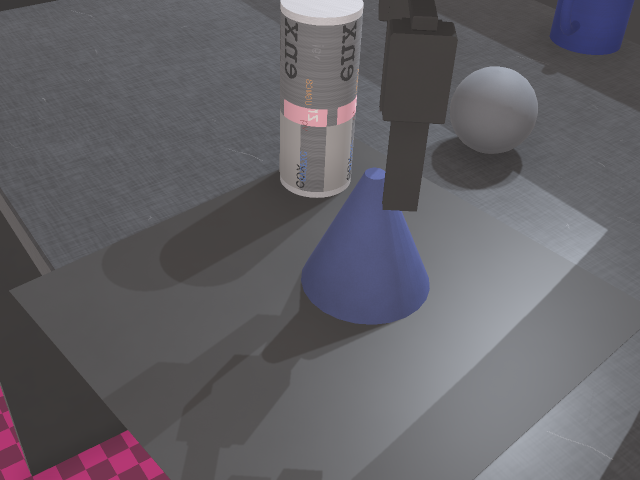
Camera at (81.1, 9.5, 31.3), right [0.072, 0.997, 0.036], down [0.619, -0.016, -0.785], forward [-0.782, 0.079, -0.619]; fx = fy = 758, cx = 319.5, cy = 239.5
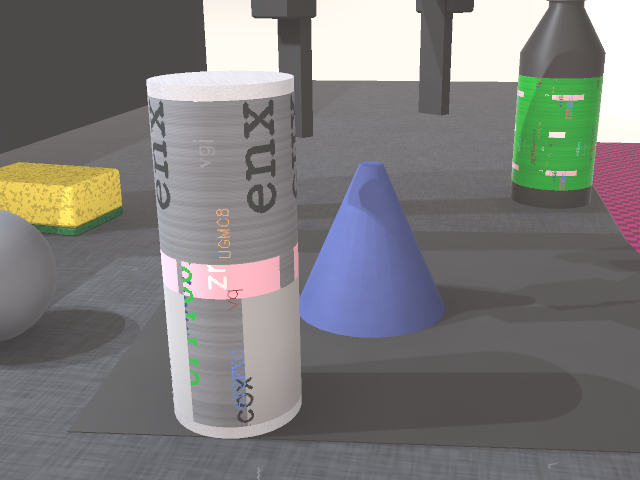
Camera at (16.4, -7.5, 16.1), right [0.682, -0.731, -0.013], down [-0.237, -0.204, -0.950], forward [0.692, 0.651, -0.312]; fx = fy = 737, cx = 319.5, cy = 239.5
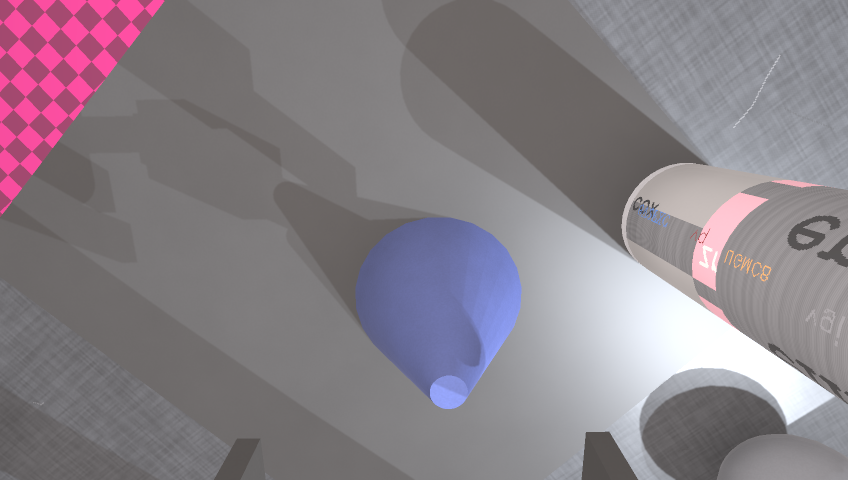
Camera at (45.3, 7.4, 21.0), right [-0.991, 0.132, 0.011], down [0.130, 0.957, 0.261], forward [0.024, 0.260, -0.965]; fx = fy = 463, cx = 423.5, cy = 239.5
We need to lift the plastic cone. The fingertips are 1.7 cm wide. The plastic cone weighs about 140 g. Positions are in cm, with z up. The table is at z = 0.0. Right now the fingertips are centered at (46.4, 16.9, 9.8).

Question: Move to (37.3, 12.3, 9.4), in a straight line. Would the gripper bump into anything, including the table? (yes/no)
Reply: yes

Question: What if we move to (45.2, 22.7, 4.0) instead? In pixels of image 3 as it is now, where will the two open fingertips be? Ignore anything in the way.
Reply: (363, 473) and (571, 469)

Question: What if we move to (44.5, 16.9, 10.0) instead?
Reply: (329, 460) and (654, 453)

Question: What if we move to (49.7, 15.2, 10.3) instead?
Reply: (124, 437) and (466, 431)

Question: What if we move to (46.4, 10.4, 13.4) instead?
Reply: (114, 302) and (637, 293)

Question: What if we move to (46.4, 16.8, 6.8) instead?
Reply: (290, 397) and (554, 392)

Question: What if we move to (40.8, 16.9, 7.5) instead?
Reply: (452, 392) and (727, 387)

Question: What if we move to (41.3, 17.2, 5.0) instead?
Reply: (435, 362) and (672, 358)

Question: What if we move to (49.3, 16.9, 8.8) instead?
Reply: (183, 450) and (481, 444)
